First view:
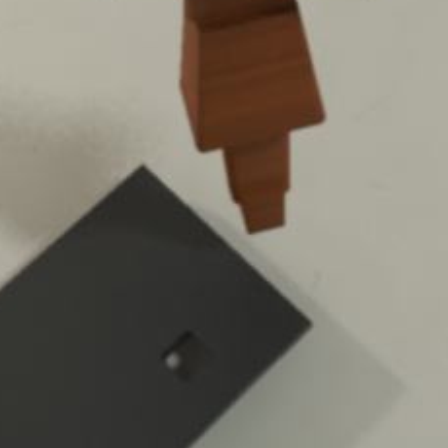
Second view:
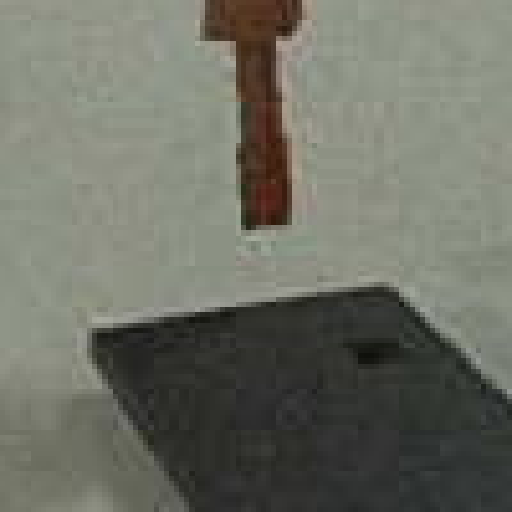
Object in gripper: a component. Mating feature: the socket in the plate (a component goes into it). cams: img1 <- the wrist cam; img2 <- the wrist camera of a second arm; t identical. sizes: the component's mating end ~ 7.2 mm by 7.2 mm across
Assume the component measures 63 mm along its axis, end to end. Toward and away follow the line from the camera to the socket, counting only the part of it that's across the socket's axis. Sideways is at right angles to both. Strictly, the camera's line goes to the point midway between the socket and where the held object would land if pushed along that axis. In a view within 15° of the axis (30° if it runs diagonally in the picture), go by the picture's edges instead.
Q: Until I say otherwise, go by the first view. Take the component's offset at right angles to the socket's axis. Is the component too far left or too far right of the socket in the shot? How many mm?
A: Right, 23.2 mm
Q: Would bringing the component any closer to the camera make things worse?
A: No
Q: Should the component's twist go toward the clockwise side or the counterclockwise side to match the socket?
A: counterclockwise
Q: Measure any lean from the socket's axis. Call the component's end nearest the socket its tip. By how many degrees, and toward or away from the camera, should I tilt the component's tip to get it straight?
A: 5 degrees, away from the camera.
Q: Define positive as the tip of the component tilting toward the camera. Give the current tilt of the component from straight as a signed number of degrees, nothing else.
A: 5
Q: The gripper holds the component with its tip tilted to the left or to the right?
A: The tip is tilted to the left.
